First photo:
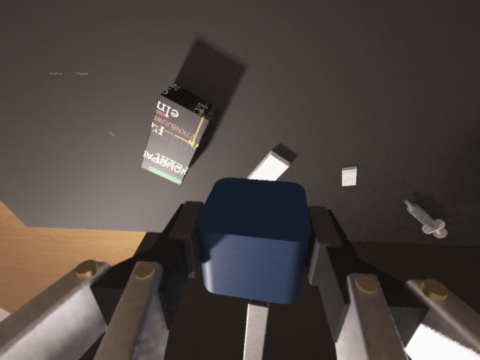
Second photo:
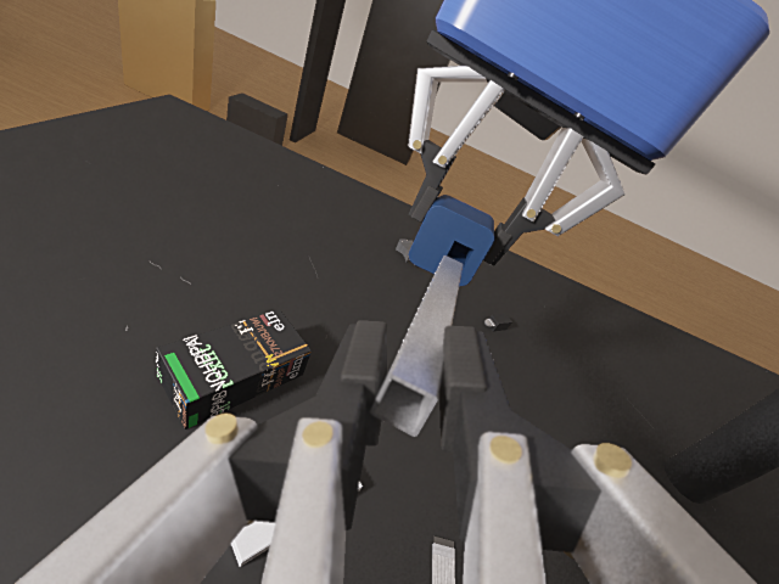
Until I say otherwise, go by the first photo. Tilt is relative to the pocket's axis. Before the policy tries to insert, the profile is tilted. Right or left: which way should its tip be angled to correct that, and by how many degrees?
Left, 2 degrees

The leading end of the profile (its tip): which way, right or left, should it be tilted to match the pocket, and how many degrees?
Left, 2°

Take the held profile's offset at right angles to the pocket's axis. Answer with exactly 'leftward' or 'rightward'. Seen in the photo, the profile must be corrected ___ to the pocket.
rightward

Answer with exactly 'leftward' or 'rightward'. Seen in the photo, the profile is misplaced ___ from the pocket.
leftward

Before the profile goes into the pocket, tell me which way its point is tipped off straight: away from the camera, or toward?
Away

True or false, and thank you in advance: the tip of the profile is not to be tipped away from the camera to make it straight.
True

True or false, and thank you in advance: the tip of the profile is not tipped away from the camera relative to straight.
False
